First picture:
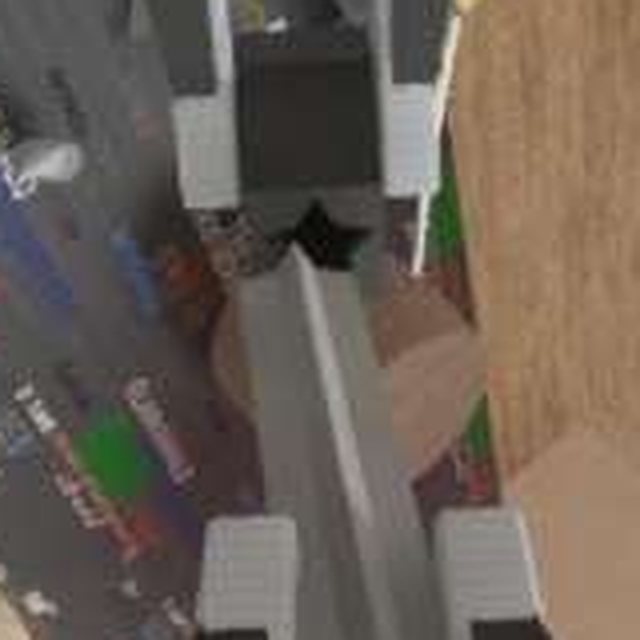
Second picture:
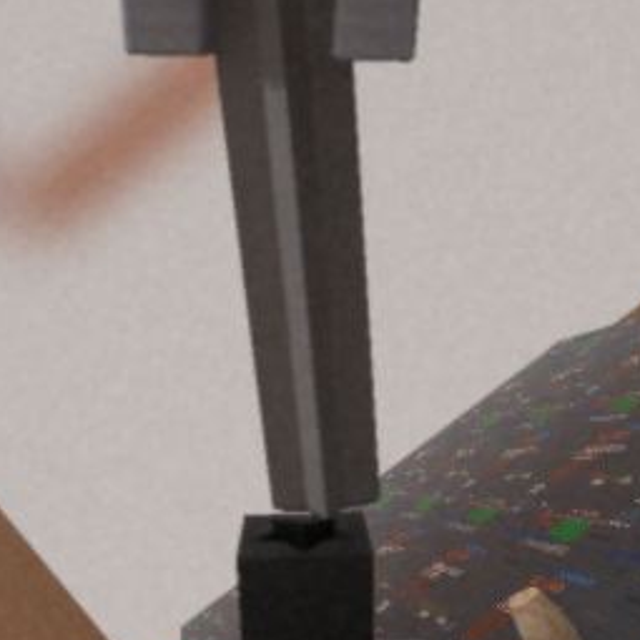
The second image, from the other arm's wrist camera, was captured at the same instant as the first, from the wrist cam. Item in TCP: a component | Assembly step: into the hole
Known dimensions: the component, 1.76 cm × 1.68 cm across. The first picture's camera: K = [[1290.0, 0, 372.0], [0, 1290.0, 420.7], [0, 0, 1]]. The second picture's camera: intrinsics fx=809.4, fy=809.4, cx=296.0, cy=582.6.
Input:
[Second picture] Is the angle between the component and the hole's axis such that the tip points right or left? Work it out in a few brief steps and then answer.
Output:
Tip at [326, 502]
50 mm back along its center line: [294, 165]
If it were straight, that would be at [320, 164]
The difference has a component of 25.6 px left
At about 7.15 px/mm, that's 25.6 / 7.15 = 3.6 mm
Its back end leans asin(3.6 / 50) = 4° that way, so its tip points right
Answer: Right

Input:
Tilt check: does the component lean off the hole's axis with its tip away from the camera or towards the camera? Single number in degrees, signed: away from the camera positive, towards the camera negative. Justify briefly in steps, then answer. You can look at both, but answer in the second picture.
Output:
If it were straight, the component would be seen about 73° from end-on
It's seen about 68° from end-on
Its back end leans 73 - 68 = 5° towards the camera, so its tip points away from the camera
Answer: 5

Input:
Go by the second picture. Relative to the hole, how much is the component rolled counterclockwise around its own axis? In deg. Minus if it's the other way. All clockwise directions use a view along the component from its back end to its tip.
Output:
-2

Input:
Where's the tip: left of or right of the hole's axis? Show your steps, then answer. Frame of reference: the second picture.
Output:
Tip at [326, 502], hole at [304, 533]
Gap along the axis ≈ 3.4 mm
Pushed straight in, it lands at [327, 522]
Its miss has a component of 23.2 px right
Scale that way ≈ 6.08 px/mm
Offset = 23.2 / 6.08 = 3.8 mm
Answer: Right

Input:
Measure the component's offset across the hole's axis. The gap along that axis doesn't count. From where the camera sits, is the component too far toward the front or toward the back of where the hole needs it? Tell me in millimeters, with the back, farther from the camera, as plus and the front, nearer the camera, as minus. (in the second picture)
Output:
+5.3 mm

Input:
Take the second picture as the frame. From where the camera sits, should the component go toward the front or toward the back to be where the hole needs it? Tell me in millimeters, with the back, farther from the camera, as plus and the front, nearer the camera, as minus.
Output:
-5.3 mm
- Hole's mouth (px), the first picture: [317, 248]
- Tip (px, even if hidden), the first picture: [295, 290]
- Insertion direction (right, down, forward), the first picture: [-0.08, -0.68, 0.73]
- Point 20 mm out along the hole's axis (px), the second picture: [300, 408]
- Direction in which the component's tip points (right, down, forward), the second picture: [0.11, 0.88, 0.46]
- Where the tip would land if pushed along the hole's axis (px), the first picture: [294, 277]

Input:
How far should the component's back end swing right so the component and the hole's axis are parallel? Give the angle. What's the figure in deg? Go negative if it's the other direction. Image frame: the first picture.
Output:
-4
